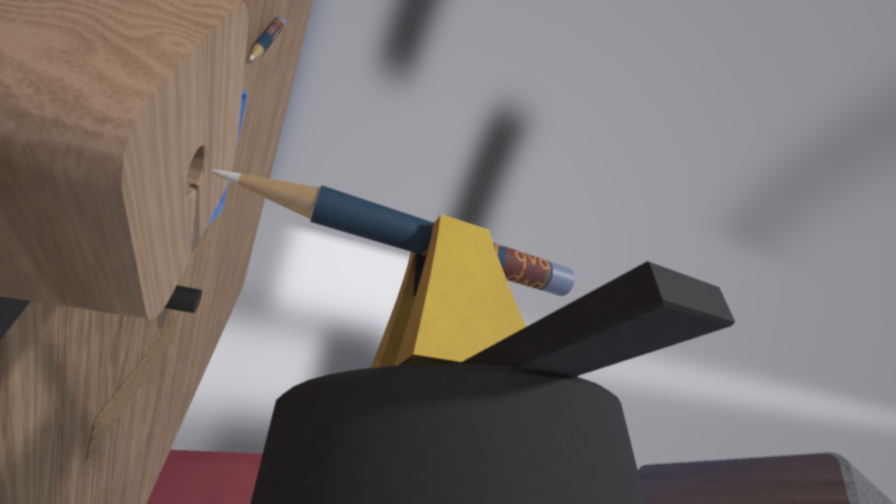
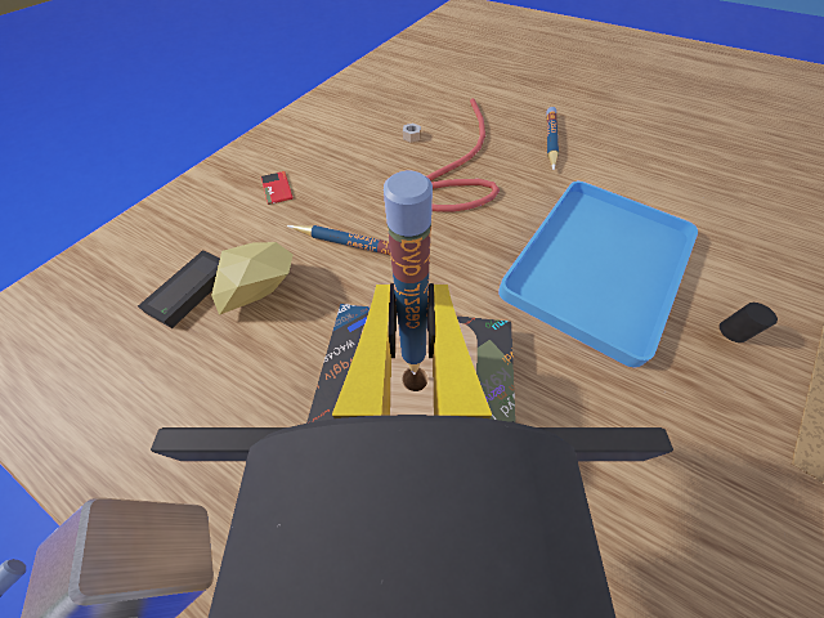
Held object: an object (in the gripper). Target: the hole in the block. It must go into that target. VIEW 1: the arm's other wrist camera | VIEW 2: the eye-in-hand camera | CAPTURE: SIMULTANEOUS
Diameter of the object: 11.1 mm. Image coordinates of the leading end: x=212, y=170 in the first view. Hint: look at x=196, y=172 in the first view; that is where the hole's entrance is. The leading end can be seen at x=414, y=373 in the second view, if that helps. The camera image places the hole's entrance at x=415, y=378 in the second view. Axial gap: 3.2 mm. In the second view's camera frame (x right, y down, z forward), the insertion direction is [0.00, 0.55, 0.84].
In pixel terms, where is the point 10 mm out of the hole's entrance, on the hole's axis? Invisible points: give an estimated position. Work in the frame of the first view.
x=239, y=184
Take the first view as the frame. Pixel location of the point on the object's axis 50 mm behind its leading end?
x=394, y=228
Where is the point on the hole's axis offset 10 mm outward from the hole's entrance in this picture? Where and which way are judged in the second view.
x=415, y=371
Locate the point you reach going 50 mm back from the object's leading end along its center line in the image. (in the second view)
x=412, y=327
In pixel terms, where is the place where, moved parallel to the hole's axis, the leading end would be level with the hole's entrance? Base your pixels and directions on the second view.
x=414, y=376
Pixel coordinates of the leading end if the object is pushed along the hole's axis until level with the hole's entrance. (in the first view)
x=198, y=166
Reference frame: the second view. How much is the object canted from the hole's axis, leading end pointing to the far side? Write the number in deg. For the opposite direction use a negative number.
2
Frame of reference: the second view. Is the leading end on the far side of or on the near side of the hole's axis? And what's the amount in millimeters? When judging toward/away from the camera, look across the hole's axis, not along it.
far side, 1.4 mm
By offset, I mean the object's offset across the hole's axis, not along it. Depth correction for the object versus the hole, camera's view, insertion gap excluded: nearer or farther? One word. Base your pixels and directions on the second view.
nearer
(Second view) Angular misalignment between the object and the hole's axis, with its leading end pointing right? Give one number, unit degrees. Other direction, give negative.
1
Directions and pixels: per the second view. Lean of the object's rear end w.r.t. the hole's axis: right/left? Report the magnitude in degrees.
left, 1°
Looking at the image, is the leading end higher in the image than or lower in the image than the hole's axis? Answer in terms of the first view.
higher
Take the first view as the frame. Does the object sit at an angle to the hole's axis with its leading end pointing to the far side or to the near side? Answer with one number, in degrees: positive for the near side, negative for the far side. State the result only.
-2
